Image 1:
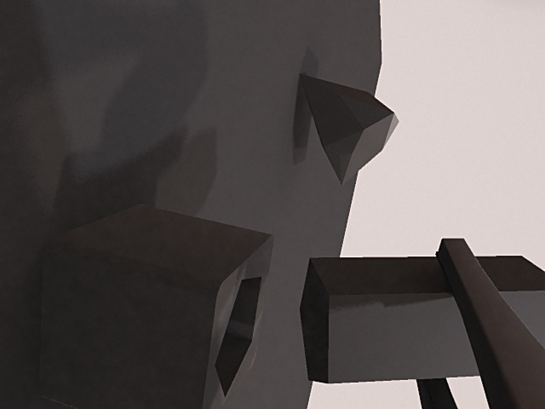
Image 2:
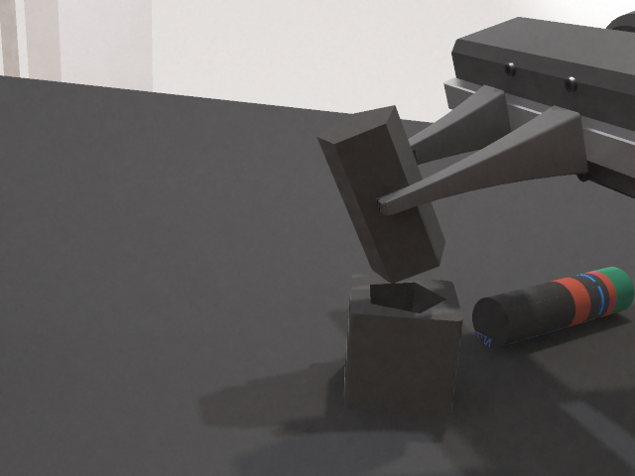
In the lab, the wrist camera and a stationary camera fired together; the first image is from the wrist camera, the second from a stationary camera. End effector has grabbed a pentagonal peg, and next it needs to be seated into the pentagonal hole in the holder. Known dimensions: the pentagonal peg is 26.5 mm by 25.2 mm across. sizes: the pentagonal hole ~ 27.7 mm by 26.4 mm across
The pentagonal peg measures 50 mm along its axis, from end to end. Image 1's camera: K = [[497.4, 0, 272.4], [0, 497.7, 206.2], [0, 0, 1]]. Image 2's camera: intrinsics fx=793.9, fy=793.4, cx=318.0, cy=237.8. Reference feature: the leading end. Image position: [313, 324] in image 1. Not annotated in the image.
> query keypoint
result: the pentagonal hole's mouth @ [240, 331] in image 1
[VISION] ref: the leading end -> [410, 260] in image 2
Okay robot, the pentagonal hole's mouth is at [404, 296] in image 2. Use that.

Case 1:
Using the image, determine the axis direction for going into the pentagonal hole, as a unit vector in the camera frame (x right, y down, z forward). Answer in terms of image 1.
[-0.95, -0.21, 0.23]
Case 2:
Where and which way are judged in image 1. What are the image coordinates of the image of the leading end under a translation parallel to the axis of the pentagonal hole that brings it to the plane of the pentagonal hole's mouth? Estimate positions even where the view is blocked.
[243, 305]
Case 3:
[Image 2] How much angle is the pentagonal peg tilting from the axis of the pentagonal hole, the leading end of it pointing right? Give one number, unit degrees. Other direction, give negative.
24
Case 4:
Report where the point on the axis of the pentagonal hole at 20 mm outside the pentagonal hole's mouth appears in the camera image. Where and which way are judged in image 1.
[330, 356]
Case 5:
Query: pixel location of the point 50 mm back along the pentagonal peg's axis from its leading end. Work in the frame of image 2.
[356, 124]
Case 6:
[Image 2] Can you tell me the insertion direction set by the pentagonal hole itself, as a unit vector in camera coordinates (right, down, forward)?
[-0.05, 0.95, 0.32]
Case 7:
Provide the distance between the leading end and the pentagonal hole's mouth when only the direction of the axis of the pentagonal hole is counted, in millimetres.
15.4 mm
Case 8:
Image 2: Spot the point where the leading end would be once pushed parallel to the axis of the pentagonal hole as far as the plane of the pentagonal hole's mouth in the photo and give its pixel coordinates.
[406, 303]
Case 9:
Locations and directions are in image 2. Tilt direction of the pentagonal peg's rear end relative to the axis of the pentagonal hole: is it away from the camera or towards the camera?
Towards
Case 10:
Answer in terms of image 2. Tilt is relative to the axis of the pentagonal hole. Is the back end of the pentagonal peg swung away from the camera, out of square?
No
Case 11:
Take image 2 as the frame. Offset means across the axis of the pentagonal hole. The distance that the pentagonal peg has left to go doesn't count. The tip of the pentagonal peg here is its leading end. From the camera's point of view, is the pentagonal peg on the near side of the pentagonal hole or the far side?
The near side.
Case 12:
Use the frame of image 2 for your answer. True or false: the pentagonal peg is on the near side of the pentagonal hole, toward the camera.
True
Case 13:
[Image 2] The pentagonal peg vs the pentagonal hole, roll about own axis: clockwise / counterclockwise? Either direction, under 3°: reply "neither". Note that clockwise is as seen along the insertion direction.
Counterclockwise
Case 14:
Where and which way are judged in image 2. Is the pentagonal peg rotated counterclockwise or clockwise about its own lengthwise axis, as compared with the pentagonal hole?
Counterclockwise
